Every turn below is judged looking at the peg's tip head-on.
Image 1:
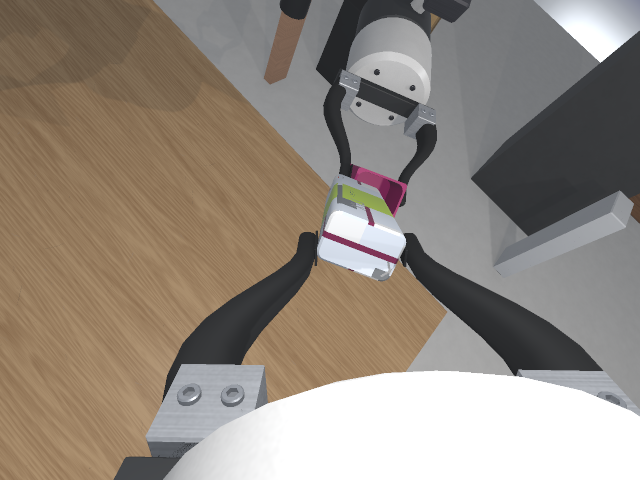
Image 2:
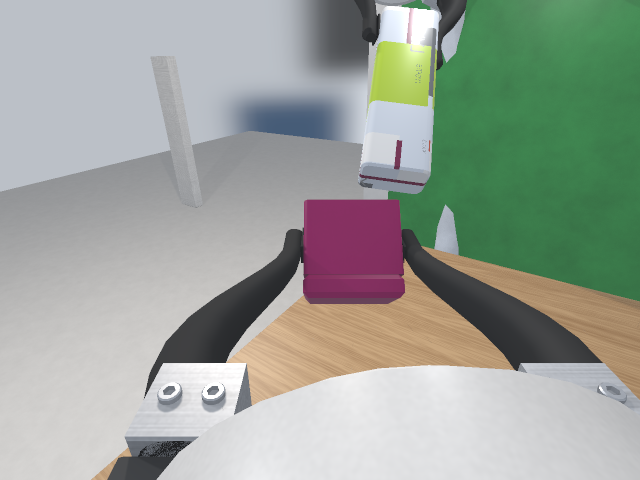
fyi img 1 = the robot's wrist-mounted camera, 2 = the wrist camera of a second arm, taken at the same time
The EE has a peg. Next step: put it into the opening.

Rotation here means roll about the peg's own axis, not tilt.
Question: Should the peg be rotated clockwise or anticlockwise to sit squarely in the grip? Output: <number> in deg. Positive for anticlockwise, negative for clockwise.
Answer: -21
